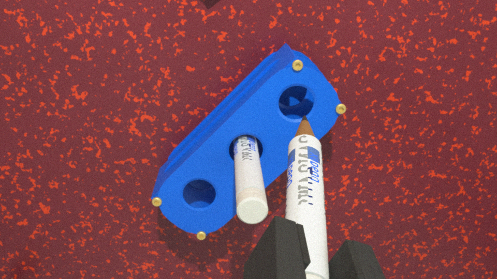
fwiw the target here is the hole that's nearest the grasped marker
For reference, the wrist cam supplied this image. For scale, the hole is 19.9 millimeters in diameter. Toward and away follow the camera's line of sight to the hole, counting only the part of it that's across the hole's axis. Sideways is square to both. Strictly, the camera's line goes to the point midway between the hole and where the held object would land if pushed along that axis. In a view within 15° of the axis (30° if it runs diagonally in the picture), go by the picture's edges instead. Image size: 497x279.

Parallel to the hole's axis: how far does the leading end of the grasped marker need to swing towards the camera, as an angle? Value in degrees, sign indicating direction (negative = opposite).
-7
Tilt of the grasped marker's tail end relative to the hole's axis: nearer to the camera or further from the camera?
Further
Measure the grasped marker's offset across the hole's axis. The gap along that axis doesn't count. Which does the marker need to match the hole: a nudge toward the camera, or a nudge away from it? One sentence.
It needs a nudge away from the camera.
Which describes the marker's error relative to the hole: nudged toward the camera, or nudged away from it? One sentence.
It's nudged toward the camera.
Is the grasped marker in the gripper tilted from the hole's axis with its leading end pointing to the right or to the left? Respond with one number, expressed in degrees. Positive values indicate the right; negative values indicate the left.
+13
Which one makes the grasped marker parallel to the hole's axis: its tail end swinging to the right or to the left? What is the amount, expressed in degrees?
Right, 13 degrees
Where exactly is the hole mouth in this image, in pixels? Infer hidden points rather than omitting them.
(296, 103)
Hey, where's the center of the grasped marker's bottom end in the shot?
(304, 116)
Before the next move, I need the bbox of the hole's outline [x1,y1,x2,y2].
[278, 86, 314, 119]
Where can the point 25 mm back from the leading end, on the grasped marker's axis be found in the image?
(304, 147)
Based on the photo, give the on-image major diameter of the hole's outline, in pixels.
36 px
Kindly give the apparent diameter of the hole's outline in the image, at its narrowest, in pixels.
33 px
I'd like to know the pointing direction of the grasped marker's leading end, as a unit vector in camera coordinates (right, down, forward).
[0.10, -0.57, 0.82]
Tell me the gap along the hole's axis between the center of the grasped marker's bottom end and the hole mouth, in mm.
36.8 mm
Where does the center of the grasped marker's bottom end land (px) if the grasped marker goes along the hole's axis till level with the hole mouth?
(293, 93)
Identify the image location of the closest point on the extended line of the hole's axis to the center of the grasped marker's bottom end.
(307, 127)
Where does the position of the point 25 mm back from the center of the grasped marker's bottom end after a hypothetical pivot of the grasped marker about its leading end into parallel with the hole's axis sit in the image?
(314, 137)
